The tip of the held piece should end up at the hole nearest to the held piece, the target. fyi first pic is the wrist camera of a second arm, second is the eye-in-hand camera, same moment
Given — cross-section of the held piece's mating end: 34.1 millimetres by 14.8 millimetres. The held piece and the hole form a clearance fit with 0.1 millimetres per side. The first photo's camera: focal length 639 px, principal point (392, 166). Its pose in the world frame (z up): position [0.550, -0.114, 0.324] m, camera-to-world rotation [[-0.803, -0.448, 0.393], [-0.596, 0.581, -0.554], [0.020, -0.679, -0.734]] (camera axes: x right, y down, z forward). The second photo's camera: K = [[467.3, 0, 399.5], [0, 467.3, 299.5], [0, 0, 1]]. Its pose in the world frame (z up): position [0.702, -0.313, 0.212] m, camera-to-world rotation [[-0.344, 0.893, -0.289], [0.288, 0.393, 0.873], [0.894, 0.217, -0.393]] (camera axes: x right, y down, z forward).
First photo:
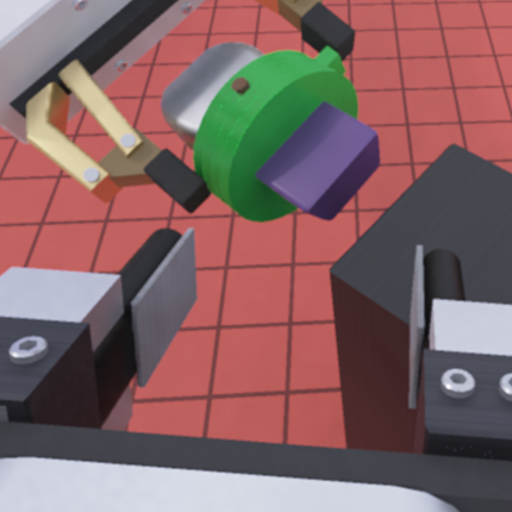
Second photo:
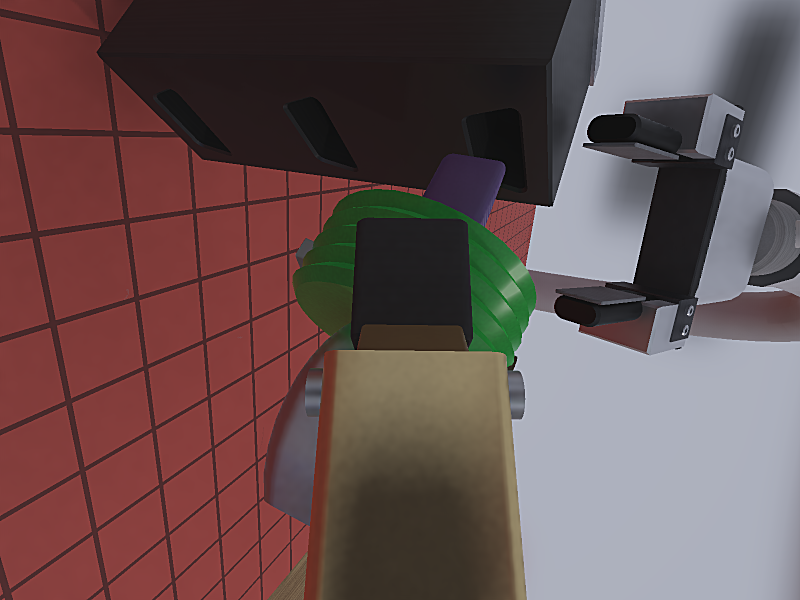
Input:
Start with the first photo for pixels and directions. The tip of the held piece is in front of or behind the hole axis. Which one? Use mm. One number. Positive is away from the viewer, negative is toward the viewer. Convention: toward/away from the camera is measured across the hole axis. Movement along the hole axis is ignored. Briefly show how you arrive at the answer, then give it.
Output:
The first photo: tip at (350, 182), hole at (385, 242)
The second photo: tip at (466, 194), hole at (495, 153)
Let g be the gap along the axis, d the offset away from the first photo's camera, and s the offset downward in the first photo
s ≈ -10.1 mm
In the first photo it looks 19.3 mm out along the axis: 0.94 g - 0.35 d - 0.01 s = 19.3
In the second photo it looks -3.5 mm across the axis (right is positive): -0.97 d - 0.23 s = -3.5
Solving: g = 22.7 mm, d = 6.0 mm
Final answer: 6.0
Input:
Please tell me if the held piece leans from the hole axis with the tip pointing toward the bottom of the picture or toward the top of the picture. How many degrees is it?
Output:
3° down
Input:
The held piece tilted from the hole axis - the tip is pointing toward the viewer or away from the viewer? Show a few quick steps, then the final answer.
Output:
Tip at (350, 182)
50 mm back along its center line: (249, 116)
If it were straight, that would be at (237, 115)
The difference has a component of 9.4 px away from the viewer
At about 1.77 px/mm, that's 9.4 / 1.77 = 5.3 mm
Its tail end leans asin(5.3 / 50) = 6° that way, so its tip points toward the viewer
Final answer: toward
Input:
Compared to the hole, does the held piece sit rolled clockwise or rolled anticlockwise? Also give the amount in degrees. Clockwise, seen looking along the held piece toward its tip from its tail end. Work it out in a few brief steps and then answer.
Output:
Across its tip, its midline runs from (317, 220) to (381, 146)
Matched to the hole, that would run from (313, 211) to (383, 155)
So it's rolled about 18° clockwise
Final answer: 18° clockwise
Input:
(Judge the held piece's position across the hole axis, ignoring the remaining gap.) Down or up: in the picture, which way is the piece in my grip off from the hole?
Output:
up
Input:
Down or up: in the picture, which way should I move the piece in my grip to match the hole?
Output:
down
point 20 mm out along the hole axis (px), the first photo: (332, 210)
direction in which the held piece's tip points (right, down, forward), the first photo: [0.74, 0.45, -0.49]
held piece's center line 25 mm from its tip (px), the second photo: (426, 274)
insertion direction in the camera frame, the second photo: [0.34, -0.89, 0.29]
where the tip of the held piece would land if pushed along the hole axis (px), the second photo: (491, 124)
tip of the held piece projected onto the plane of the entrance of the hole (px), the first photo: (408, 217)
